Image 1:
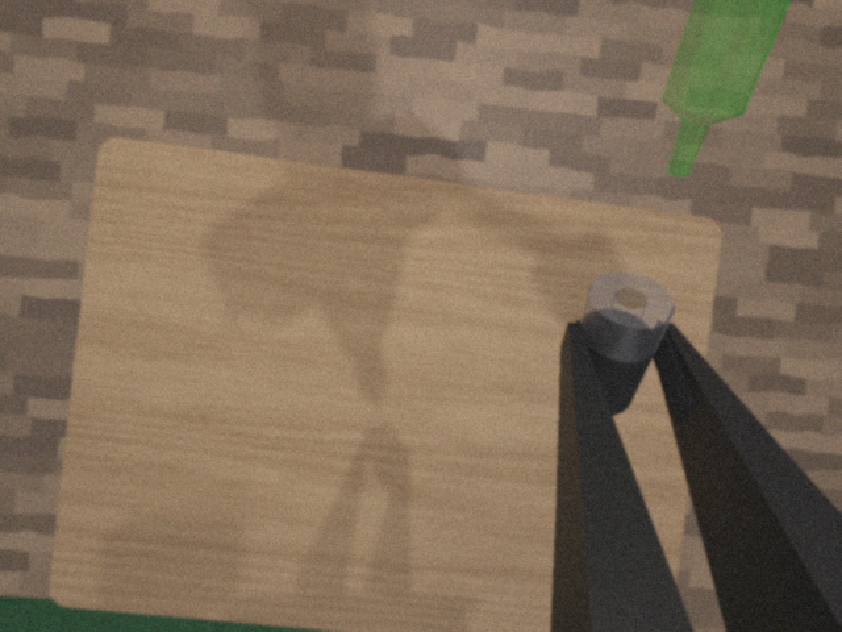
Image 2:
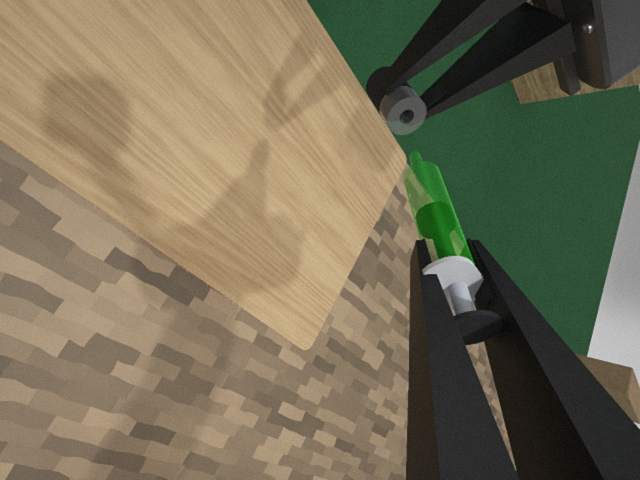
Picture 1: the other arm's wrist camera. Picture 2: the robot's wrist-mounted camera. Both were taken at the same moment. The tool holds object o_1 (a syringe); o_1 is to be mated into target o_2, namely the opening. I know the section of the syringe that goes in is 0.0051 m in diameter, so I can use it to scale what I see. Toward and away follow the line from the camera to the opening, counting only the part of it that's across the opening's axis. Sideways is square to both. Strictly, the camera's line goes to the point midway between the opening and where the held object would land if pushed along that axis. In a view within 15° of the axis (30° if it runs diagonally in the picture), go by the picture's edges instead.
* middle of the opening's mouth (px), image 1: (631, 298)
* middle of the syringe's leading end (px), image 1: (676, 173)
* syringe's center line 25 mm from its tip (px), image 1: (728, 34)
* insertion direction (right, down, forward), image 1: [0.00, 0.70, 0.71]
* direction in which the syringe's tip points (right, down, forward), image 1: [-0.07, 0.81, 0.59]
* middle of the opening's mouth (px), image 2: (406, 116)
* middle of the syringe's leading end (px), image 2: (414, 155)
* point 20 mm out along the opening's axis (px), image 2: (423, 139)
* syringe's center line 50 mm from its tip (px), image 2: (444, 246)
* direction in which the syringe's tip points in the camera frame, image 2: [-0.04, -0.74, 0.67]
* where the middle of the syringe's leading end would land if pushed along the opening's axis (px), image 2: (391, 121)
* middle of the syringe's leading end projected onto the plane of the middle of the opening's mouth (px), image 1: (636, 279)
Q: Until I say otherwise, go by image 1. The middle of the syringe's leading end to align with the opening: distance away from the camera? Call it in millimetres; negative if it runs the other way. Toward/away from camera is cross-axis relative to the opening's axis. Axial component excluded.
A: -7.2
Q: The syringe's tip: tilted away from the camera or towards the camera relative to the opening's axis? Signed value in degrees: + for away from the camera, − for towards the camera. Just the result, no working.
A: -10
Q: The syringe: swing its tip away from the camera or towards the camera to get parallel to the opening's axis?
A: away
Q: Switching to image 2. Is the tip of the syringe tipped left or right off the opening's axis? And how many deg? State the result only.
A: right, 9 degrees
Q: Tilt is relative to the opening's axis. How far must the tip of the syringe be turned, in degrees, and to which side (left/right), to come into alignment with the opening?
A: 9 degrees, left
